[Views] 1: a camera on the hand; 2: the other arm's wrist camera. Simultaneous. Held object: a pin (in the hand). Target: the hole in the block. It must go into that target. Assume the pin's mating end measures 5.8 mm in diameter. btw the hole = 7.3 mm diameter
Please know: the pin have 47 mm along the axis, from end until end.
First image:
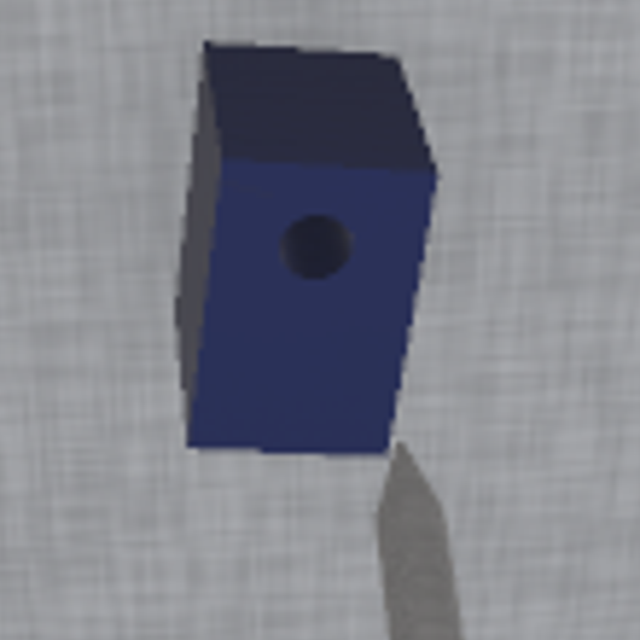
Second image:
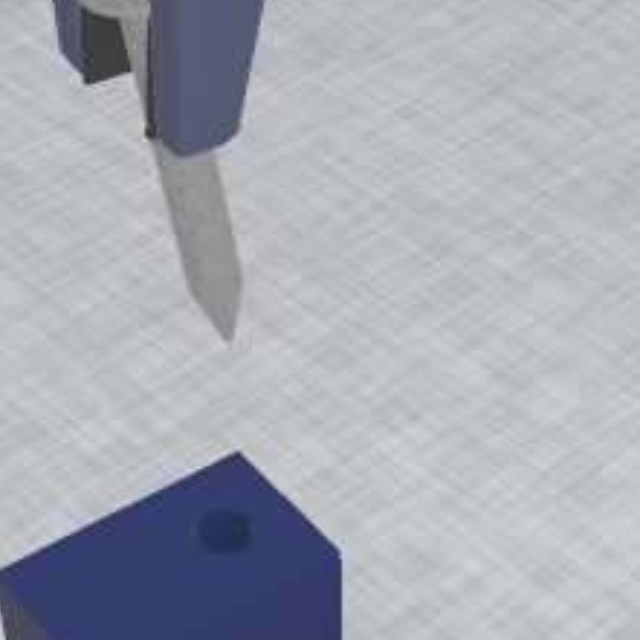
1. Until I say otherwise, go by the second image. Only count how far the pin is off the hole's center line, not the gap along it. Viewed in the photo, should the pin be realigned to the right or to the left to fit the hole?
Left
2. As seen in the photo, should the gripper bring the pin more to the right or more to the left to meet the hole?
It should bring it more to the left.
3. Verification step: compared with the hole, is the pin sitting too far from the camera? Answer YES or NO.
NO
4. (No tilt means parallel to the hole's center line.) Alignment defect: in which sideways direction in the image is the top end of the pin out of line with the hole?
Left
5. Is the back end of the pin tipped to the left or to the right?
left
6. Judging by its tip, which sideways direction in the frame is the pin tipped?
Right
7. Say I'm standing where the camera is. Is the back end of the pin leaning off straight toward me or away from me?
Toward
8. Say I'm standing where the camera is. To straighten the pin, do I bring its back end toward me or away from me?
Away
